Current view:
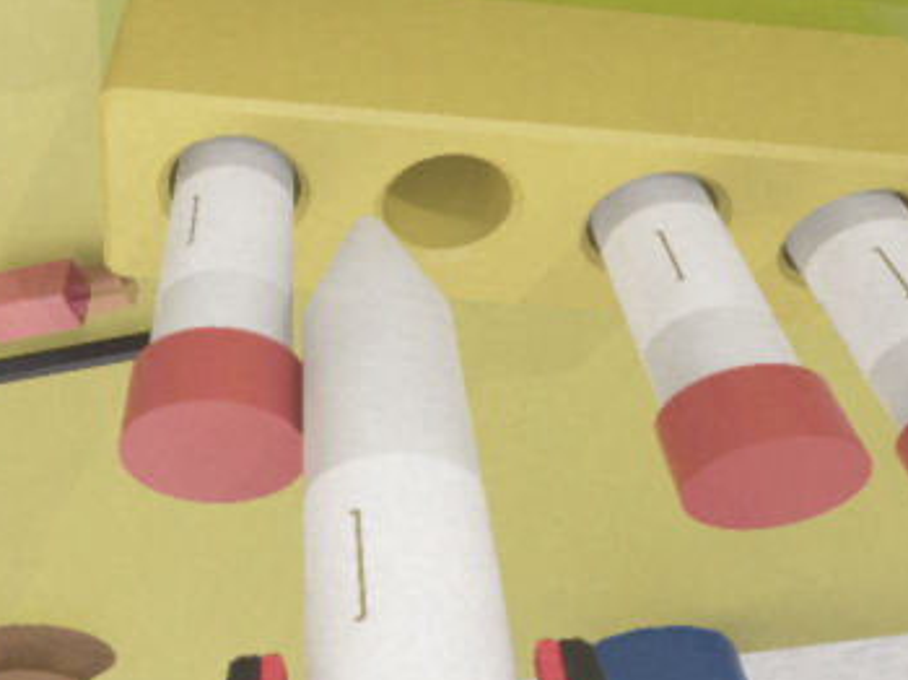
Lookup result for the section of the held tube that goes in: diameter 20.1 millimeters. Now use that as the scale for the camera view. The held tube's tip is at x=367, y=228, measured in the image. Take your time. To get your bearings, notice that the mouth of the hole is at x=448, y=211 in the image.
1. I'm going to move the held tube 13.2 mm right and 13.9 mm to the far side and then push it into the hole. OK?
Yes. It's already straight, so go ahead.

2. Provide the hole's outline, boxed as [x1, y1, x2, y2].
[382, 161, 514, 256]

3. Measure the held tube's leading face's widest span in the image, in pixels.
33

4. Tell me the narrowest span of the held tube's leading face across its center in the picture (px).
23

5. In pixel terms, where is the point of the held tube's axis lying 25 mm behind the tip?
x=380, y=366

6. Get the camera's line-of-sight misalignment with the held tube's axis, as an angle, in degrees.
45

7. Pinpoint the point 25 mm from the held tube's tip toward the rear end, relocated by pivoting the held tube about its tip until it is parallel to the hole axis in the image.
x=380, y=366

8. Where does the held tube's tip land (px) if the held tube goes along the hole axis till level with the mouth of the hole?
x=361, y=162
